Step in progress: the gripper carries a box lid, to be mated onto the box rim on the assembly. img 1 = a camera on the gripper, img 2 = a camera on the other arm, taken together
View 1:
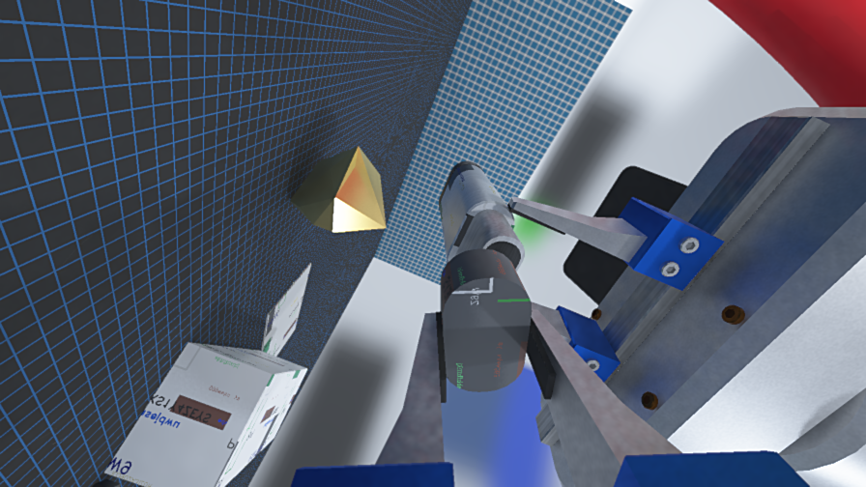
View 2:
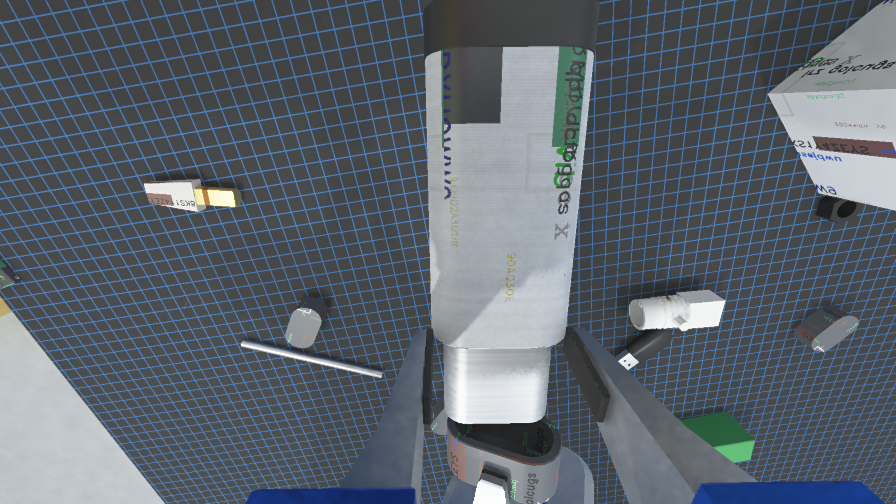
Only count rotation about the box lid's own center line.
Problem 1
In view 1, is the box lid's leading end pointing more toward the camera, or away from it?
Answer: away
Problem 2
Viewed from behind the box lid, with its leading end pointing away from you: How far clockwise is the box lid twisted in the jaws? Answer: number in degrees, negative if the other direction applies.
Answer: 0
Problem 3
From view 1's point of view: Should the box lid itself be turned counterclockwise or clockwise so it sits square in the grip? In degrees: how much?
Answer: 0 deg
